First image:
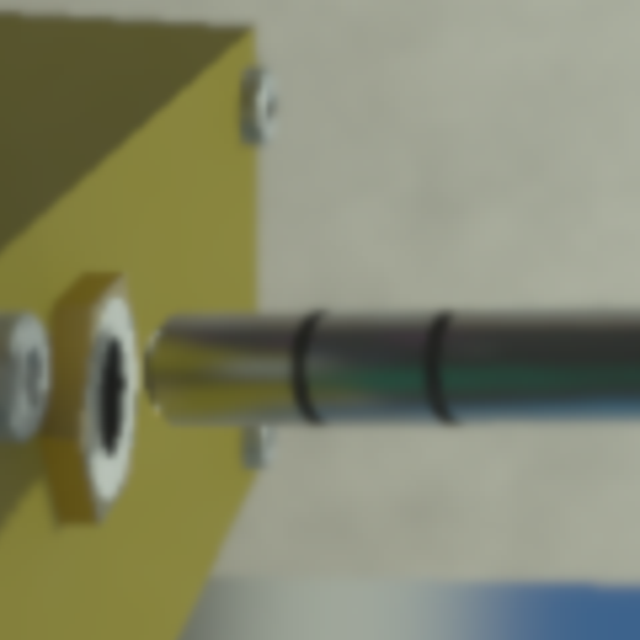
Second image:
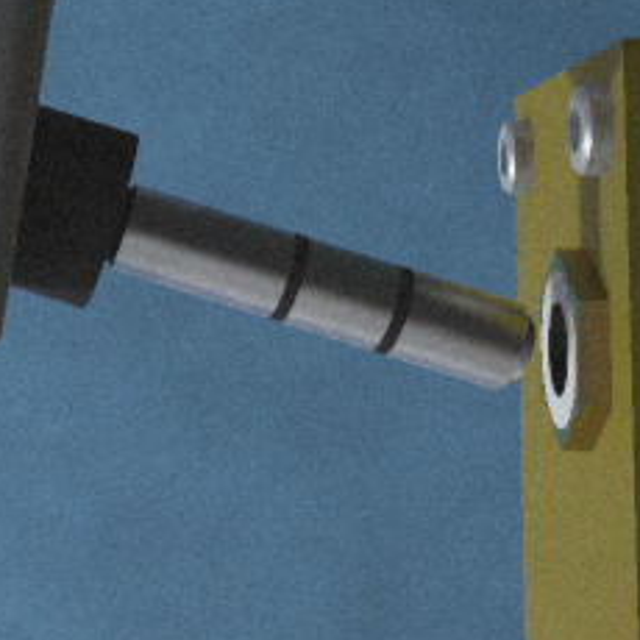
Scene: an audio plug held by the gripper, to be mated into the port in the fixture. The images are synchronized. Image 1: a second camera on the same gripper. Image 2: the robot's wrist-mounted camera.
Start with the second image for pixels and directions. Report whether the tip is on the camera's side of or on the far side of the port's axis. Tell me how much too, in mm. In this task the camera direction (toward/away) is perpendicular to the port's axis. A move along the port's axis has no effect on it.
camera's side, 2 mm

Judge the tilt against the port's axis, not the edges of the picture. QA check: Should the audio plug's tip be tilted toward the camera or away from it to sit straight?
The tip should be tilted 9° toward the camera.

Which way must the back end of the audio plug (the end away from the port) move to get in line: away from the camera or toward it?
Away from the camera

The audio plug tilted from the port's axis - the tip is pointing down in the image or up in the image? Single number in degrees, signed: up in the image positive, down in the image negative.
-17

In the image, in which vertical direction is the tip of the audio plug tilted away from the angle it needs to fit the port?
Down

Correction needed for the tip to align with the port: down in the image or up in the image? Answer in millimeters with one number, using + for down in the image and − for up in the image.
0
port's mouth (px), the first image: (112, 397)
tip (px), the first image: (164, 370)
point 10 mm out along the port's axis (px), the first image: (299, 403)
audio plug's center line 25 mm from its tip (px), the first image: (597, 365)
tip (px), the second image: (521, 350)
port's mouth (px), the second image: (558, 349)
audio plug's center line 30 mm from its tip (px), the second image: (110, 221)
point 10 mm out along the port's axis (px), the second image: (411, 346)
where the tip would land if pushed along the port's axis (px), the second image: (563, 351)
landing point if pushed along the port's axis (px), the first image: (111, 368)
